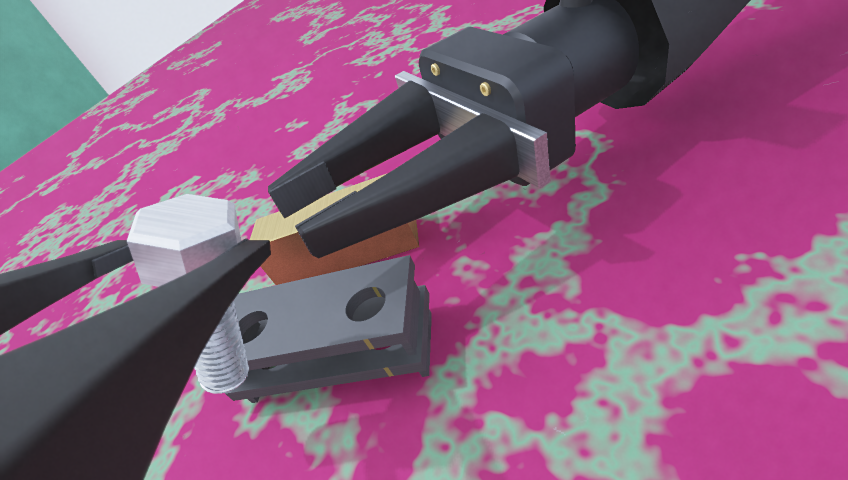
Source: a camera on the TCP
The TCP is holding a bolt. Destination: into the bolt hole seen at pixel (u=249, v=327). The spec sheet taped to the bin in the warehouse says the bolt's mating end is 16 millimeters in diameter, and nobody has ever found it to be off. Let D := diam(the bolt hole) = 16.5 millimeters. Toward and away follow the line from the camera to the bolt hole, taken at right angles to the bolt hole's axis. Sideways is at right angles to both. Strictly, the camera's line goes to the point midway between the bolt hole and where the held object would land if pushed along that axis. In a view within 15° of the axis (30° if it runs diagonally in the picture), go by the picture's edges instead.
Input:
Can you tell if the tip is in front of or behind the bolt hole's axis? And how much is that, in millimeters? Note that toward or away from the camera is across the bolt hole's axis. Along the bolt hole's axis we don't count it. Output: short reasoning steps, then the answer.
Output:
Tip at (224, 375), bolt hole at (249, 327)
Gap along the axis ≈ 10.6 mm
Pushed straight in, it lands at (242, 391)
Its miss has a component of 41.8 px toward the viewer
Scale that way ≈ 1.63 px/mm
Offset = 41.8 / 1.63 = 25.6 mm
Final answer: in front, 25.6 mm

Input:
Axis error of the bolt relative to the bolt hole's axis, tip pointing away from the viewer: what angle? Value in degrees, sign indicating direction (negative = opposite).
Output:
+12

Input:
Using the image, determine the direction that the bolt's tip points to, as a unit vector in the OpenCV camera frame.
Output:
[-0.06, 0.84, 0.55]
